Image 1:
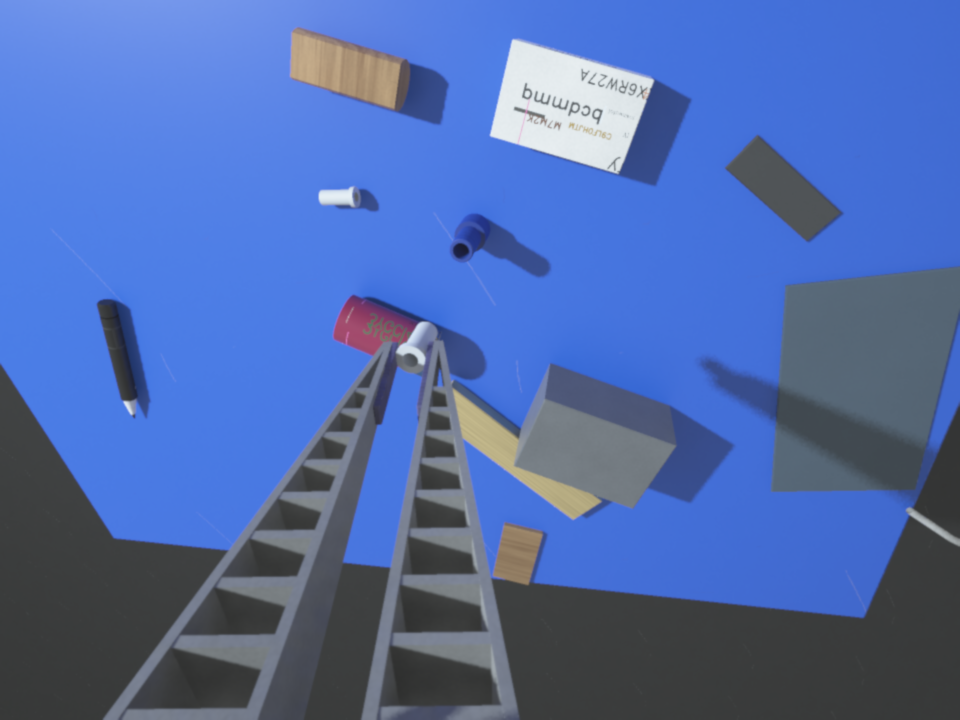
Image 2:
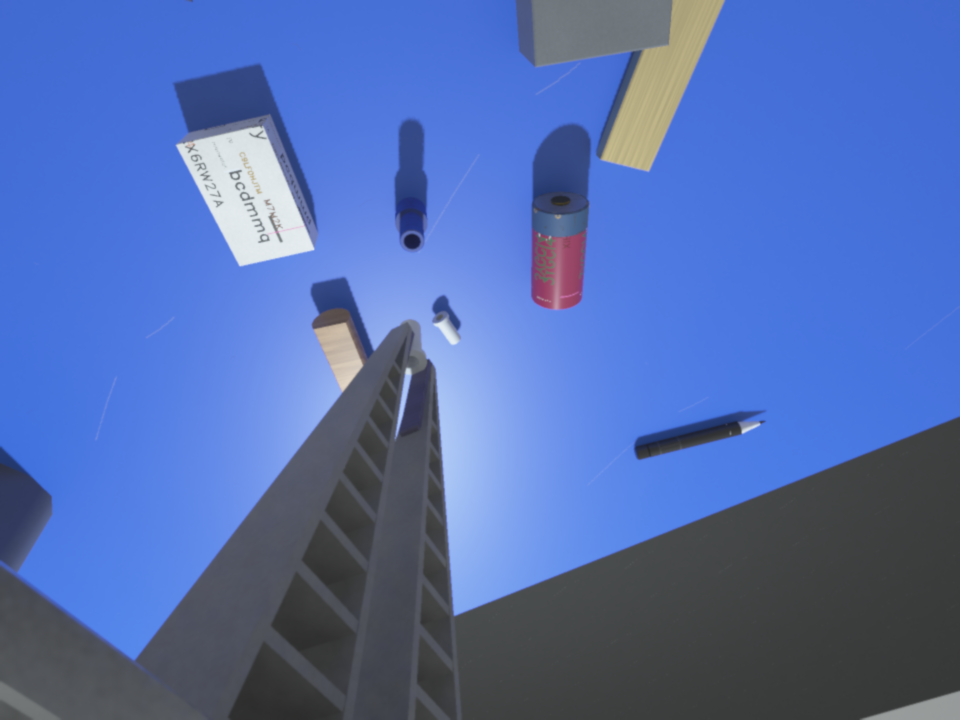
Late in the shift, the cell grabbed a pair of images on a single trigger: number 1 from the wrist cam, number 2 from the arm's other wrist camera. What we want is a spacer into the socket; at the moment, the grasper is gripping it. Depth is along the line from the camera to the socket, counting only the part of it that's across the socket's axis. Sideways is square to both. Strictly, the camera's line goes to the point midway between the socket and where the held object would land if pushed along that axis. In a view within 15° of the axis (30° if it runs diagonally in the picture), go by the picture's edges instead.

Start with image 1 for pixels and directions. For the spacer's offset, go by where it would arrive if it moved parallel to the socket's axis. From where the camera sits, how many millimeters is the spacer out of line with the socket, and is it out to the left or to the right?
4.3 mm, to the right

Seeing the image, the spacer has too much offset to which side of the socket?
The right

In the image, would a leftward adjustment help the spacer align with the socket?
Yes
